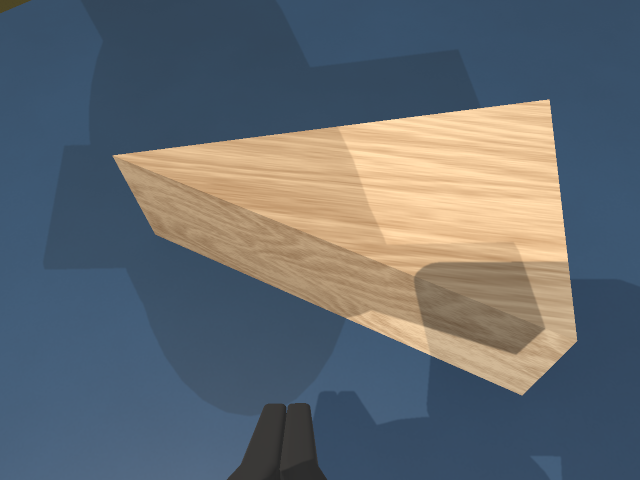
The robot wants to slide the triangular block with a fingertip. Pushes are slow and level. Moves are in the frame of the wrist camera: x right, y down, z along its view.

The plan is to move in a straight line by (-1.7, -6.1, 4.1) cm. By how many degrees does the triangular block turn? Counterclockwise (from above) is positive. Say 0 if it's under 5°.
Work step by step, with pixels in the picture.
The push goes from (288, 432) to (238, 161).
In the picture, it goes mostly up.
The center of mass is at (394, 228). Projected to the push's height, it's at (398, 205).
The push's line passes left of the center of mass.
Pushing up, left of the center of mass, turns it clockwise.
Answer: -22
